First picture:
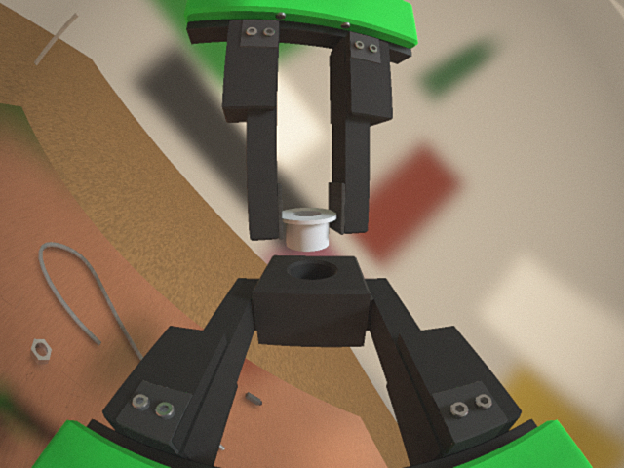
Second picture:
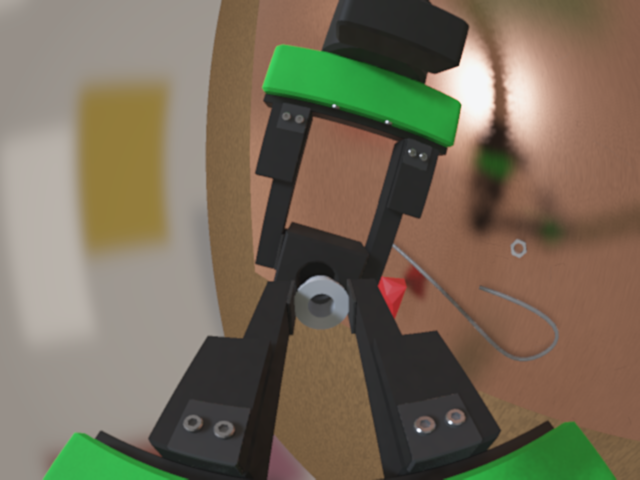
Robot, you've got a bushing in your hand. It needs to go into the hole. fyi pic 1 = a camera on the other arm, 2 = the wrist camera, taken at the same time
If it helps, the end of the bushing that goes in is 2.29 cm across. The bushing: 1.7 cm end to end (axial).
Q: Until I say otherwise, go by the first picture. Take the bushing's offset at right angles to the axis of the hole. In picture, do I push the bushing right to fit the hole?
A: Yes

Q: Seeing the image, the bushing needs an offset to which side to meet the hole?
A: The right

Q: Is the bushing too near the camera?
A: No

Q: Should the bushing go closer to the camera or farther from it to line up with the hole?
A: Closer

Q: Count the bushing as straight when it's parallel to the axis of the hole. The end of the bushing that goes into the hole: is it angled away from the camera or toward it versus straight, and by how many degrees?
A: Away from the camera, 3.4°
